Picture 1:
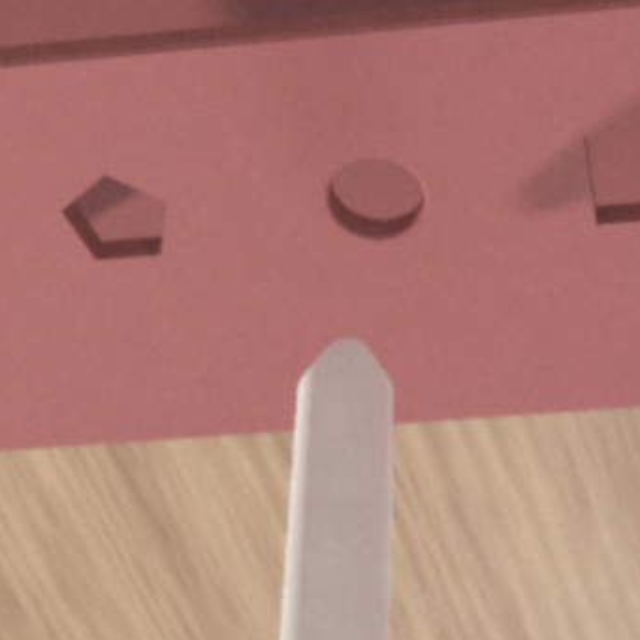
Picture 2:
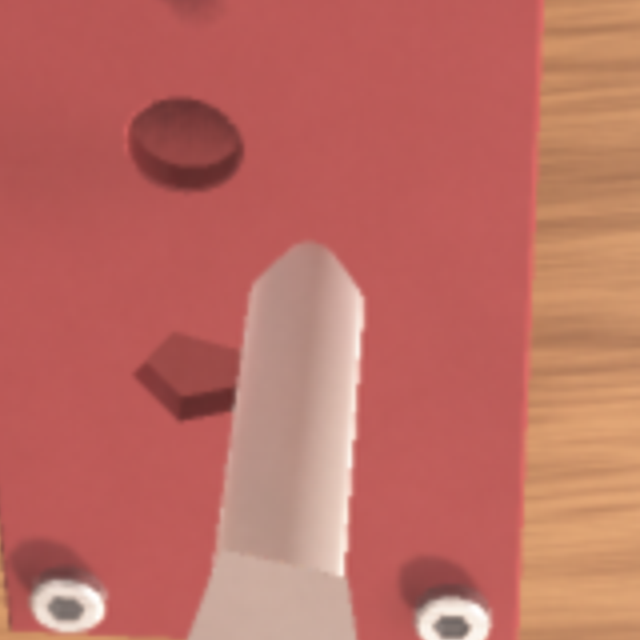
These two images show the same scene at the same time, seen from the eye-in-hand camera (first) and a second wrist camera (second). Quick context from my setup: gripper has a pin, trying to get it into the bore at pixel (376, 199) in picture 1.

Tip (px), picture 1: (347, 355)
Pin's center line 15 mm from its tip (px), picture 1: (342, 481)
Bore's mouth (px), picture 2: (183, 145)
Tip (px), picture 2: (310, 263)
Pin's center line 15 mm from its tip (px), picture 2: (295, 404)
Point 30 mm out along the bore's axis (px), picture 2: (126, 444)
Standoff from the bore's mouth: 8 mm
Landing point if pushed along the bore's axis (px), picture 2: (318, 187)
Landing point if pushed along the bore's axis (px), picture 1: (356, 292)
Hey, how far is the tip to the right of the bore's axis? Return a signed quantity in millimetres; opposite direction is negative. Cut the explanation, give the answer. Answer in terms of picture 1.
-1
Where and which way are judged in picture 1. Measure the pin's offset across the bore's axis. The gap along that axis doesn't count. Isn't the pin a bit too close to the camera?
No
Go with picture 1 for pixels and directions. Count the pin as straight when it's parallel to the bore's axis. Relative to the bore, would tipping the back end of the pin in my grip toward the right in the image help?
No
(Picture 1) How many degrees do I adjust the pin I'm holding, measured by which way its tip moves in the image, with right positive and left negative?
4°
